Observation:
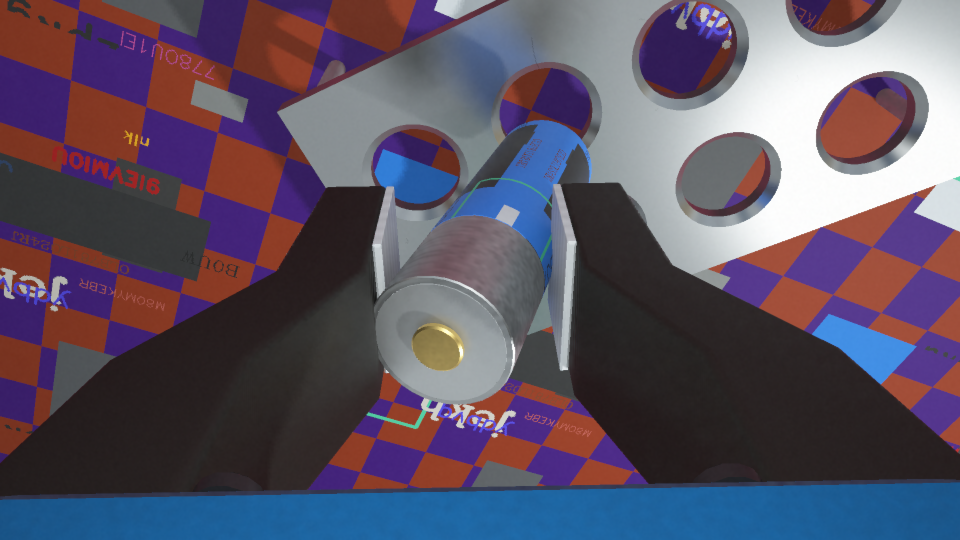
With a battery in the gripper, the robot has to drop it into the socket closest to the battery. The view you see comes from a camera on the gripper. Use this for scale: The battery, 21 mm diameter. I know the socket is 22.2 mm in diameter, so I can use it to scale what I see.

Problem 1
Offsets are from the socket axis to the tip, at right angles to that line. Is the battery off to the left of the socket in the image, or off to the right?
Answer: It's off to the left.
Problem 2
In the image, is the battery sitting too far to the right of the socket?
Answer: No
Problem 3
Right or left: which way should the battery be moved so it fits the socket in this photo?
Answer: right
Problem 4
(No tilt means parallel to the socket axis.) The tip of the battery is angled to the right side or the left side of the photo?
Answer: It is angled to the right side.
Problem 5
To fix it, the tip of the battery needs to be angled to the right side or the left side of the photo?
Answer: It needs to be angled to the left side.
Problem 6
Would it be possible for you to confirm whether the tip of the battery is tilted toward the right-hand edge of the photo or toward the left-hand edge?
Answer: It is tilted toward the right-hand edge.
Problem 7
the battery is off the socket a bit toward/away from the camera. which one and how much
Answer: away, 3.8 mm
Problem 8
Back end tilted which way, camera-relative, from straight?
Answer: Toward the camera.
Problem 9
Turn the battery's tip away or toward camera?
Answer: toward
